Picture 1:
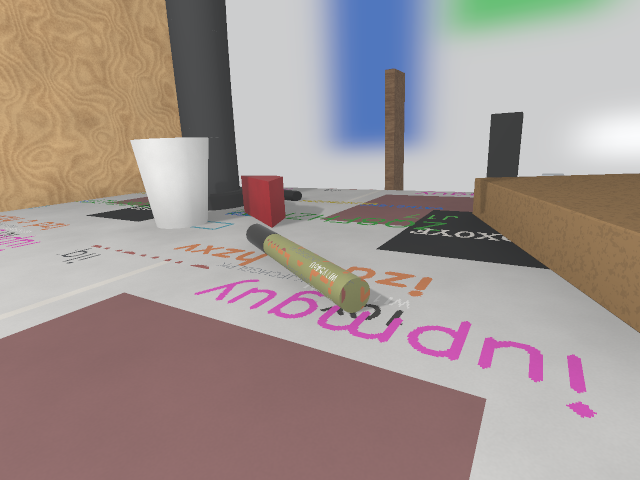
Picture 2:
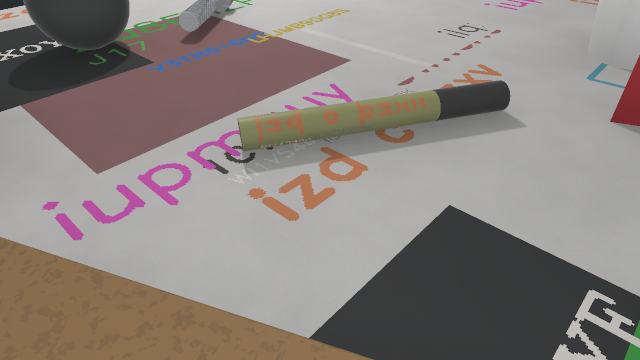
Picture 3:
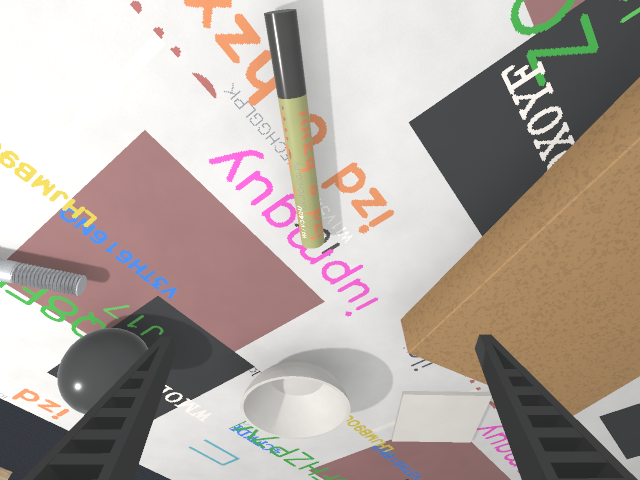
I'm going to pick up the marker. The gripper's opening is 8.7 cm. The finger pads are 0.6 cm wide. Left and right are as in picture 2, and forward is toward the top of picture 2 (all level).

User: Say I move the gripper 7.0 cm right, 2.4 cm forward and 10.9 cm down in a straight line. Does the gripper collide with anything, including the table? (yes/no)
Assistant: no
